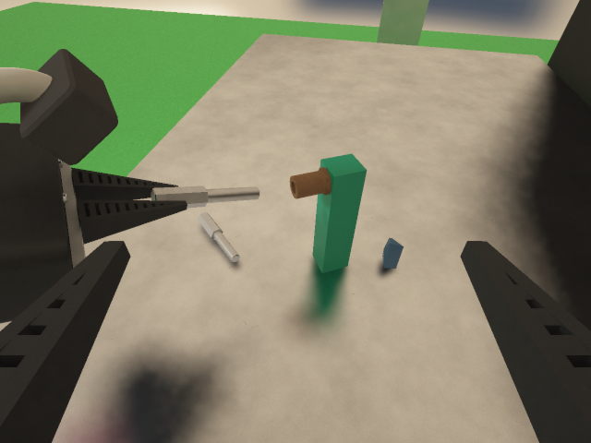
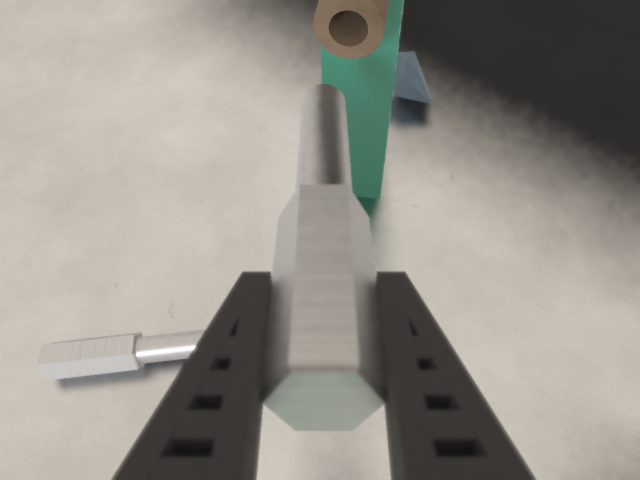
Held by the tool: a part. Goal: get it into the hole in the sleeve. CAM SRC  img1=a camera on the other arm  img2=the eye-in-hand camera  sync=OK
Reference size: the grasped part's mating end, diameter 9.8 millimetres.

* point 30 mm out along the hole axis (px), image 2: (330, 110)
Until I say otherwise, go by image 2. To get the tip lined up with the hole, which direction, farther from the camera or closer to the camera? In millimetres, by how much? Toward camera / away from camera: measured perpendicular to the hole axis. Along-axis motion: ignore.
farther, 0.2 mm
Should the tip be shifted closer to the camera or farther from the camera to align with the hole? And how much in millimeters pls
farther, 0.2 mm
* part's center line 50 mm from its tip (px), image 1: (192, 197)
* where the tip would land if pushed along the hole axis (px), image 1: (292, 185)
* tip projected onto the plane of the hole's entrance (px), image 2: (341, 26)
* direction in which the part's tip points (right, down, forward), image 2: [0.00, -0.65, 0.76]
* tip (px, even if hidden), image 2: (323, 103)
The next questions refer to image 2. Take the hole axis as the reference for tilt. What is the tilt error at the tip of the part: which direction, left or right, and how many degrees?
Left, 6°
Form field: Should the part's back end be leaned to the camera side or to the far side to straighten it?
The back end should be leaned 18° to the far side.
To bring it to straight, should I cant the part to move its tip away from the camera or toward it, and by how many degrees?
Tip toward the camera, 18°
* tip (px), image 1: (257, 193)
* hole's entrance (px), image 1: (293, 187)
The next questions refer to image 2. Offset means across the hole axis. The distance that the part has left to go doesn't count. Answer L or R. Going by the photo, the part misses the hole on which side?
L
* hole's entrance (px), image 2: (348, 29)
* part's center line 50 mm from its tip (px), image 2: (323, 250)
